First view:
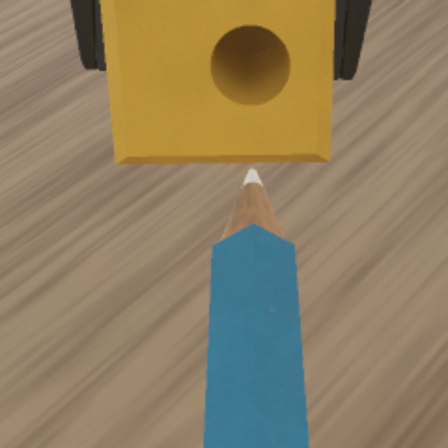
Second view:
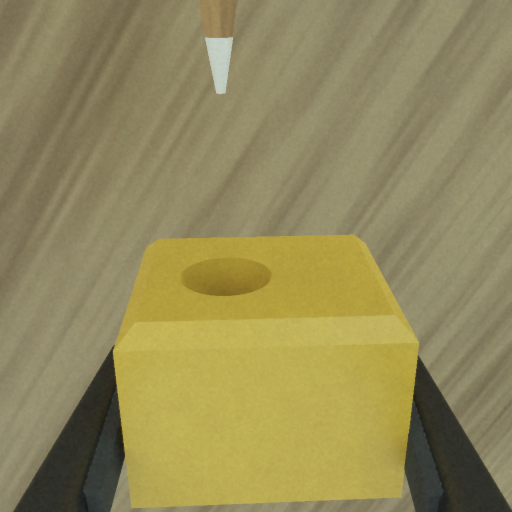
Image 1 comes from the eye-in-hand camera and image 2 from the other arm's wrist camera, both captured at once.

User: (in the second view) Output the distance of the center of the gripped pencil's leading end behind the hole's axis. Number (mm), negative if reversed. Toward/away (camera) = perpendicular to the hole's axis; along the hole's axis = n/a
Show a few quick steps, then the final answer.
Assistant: The second view: leading end at (220, 93), hole at (226, 275)
The first view: leading end at (252, 172), hole at (250, 66)
Let g be the gap along the axis, d the offset away from the second view's camera, and s the offset to the right in the second view
s ≈ 0.0 mm
In the second view it looks 21.9 mm out along the axis: 0.91 g + 0.42 d = 21.9
In the first view it looks 13.1 mm out along the axis: 0.33 g + 0.94 d + 0.02 s = 13.1
Solving: g = 21.0 mm, d = 6.5 mm
So: 6.5
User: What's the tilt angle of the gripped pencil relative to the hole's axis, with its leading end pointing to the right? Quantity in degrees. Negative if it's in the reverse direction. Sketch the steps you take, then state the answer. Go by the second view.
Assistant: Leading end at (220, 93)
10 mm back along its center line: (218, 2)
If it were straight, that would be at (218, 2)
The difference has a component of 0.0 px to the right
At about 8.86 px/mm, that's 0.0 / 8.86 = 0.0 mm
Its rear end leans asin(0.0 / 10) = 0° that way
So: 0
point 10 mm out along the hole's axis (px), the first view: (250, 92)
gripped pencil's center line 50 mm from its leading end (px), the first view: (255, 389)
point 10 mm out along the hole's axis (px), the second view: (223, 198)
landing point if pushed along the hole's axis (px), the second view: (225, 255)
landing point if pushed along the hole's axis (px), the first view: (251, 110)
